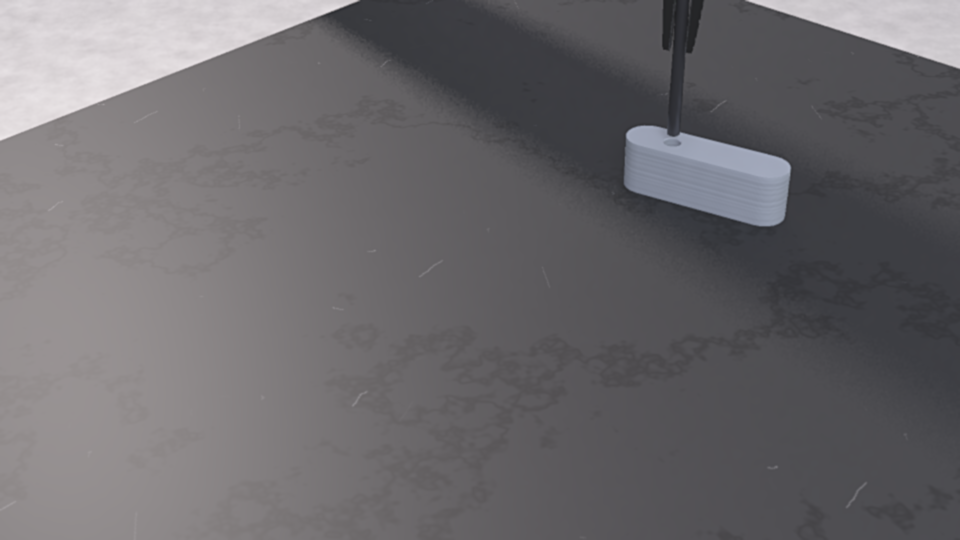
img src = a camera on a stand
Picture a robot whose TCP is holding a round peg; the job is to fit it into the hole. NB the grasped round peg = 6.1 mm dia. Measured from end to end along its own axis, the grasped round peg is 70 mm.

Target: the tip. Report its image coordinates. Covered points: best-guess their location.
(673, 134)
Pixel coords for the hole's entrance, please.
(672, 142)
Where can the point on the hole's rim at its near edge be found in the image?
(672, 146)
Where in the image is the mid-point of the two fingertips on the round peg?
(678, 49)
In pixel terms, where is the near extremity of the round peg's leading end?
(673, 136)
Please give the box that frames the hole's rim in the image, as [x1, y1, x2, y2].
[663, 138, 681, 146]
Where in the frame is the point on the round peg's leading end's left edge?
(667, 133)
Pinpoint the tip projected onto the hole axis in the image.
(672, 135)
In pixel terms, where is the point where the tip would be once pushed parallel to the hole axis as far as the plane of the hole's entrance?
(672, 140)
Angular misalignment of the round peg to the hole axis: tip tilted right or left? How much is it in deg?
0°
